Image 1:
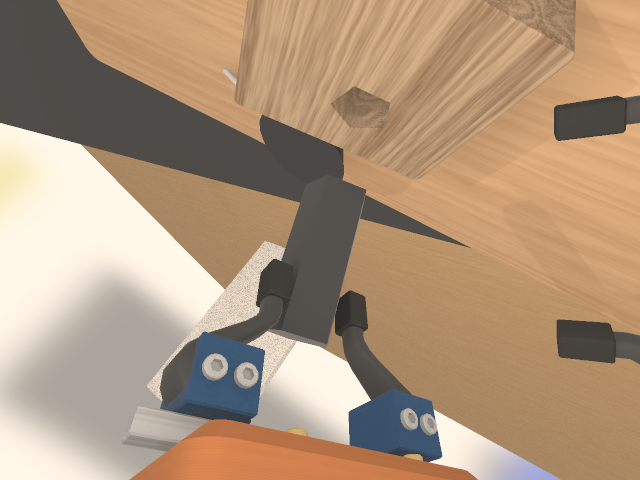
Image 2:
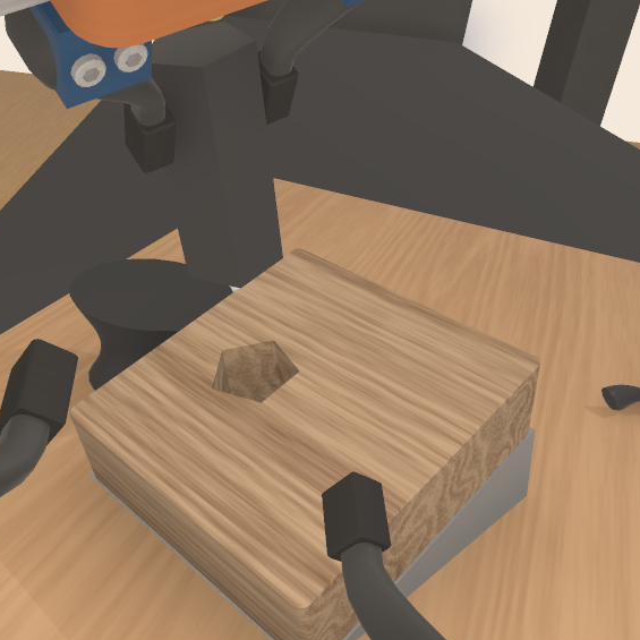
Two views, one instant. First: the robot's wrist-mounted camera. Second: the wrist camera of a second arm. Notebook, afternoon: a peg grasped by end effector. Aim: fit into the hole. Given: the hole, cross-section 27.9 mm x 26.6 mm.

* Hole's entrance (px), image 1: (361,110)
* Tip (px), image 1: (338,192)
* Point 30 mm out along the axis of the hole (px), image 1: (346,165)
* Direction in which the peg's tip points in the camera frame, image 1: [0.26, -0.90, 0.36]
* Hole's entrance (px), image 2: (253,369)
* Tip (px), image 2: (233,258)
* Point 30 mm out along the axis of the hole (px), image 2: (241,296)
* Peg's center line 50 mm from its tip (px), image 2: (203,87)
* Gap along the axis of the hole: 43 mm
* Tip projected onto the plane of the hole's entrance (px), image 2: (252,369)
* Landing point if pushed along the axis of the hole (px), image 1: (361,110)
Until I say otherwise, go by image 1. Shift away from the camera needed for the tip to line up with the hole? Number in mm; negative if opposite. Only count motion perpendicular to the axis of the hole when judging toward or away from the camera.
0
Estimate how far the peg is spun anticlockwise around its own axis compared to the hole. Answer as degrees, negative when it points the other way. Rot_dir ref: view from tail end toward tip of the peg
0
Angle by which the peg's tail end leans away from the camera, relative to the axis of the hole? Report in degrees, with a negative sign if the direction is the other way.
0
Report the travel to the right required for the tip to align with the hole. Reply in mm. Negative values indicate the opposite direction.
0
